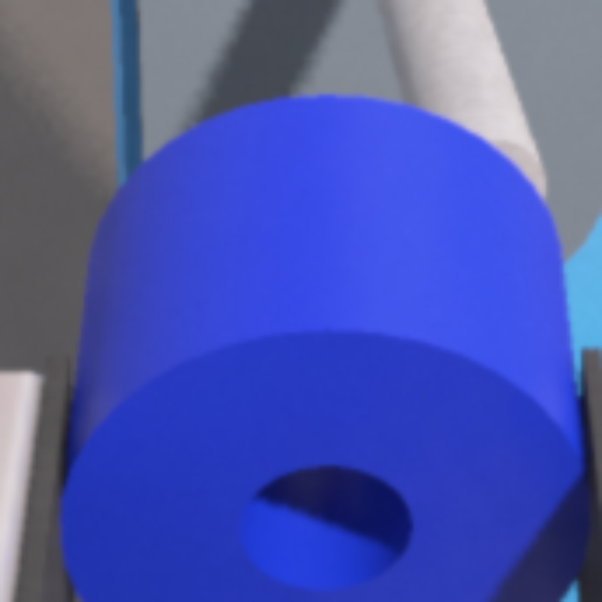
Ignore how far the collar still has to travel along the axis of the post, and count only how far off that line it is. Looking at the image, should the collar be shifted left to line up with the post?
No
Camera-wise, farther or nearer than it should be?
Nearer
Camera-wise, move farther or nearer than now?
Farther
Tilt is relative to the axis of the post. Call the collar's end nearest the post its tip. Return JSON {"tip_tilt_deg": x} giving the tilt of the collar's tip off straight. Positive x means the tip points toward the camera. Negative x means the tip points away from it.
{"tip_tilt_deg": 8}
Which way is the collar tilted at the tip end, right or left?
Right
